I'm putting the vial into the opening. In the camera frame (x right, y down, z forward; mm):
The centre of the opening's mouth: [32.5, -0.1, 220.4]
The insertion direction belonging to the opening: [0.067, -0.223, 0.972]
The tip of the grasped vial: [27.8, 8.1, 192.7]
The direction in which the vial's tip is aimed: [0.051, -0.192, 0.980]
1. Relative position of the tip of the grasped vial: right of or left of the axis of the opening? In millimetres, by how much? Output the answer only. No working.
2.7 mm left
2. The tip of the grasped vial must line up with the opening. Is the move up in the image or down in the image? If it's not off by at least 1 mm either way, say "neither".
Up
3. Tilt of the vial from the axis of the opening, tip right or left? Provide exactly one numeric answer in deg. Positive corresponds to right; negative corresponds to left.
-0.9
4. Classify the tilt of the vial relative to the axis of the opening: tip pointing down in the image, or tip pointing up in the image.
Down
